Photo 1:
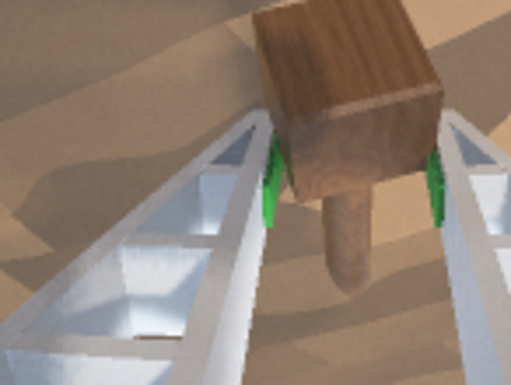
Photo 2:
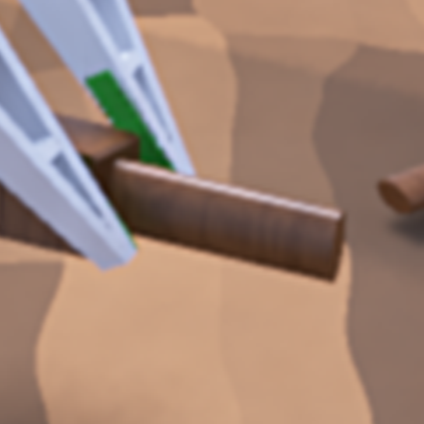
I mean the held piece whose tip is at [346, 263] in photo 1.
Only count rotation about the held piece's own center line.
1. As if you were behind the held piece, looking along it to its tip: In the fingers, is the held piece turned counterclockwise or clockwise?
Counterclockwise
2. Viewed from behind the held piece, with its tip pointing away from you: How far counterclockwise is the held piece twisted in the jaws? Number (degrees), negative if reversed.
17
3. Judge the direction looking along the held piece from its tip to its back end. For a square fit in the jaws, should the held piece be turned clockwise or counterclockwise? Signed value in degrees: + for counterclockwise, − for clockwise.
17
